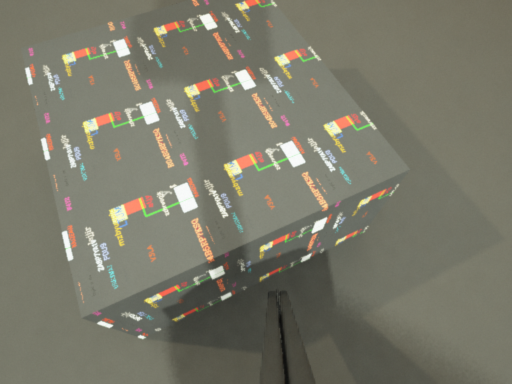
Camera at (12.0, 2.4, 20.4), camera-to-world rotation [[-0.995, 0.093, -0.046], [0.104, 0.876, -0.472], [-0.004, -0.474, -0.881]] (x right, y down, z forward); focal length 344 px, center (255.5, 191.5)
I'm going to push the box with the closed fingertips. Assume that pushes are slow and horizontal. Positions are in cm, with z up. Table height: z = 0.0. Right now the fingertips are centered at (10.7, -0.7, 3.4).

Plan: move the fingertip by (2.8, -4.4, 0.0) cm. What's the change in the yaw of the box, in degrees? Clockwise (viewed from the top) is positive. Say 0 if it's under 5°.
8

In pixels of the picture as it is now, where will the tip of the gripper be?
(214, 221)

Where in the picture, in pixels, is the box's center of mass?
(203, 146)

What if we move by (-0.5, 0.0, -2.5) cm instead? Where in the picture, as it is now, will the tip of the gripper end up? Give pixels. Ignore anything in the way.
(283, 307)

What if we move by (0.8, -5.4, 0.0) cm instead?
(250, 200)

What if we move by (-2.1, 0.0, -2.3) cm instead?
(313, 303)

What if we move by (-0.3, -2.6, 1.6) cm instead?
(278, 236)
